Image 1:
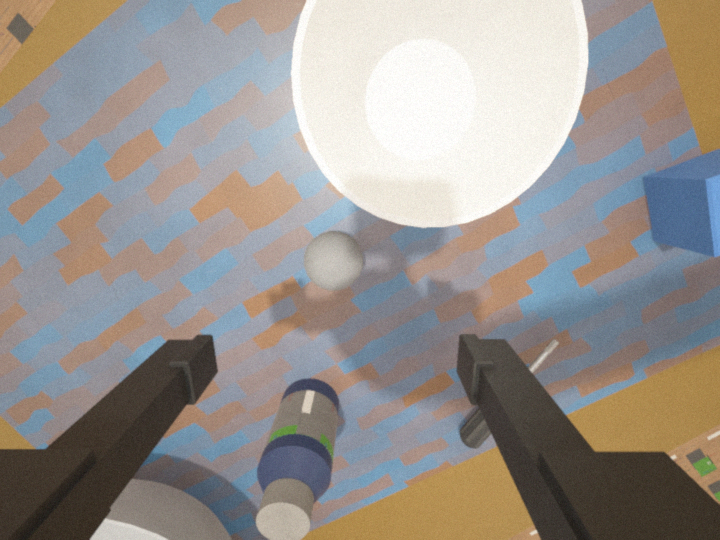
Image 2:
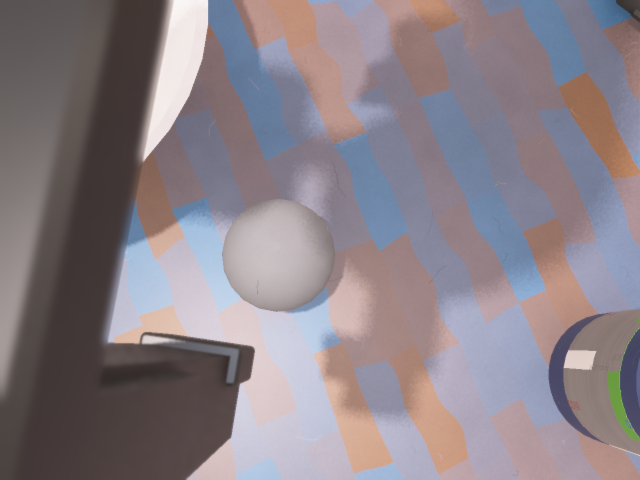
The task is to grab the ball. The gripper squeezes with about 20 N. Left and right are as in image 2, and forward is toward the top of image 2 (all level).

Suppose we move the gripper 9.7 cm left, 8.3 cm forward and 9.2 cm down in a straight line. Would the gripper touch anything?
Yes
